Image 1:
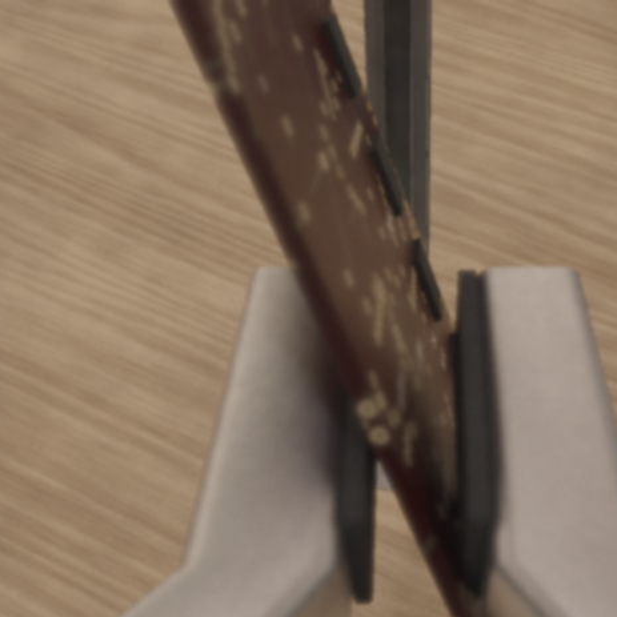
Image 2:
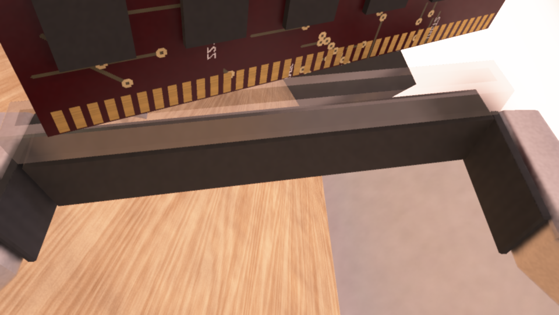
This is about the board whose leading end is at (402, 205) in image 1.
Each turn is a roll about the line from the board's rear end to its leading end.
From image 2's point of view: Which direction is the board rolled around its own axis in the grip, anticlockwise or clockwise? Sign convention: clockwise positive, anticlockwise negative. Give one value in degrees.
-19.8
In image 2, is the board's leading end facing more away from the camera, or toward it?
Away
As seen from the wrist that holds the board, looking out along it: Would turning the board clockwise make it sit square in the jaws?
Yes
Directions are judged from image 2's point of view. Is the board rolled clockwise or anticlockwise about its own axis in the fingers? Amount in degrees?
19.8° anticlockwise
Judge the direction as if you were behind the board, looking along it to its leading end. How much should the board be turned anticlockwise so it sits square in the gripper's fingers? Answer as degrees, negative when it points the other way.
-19.8
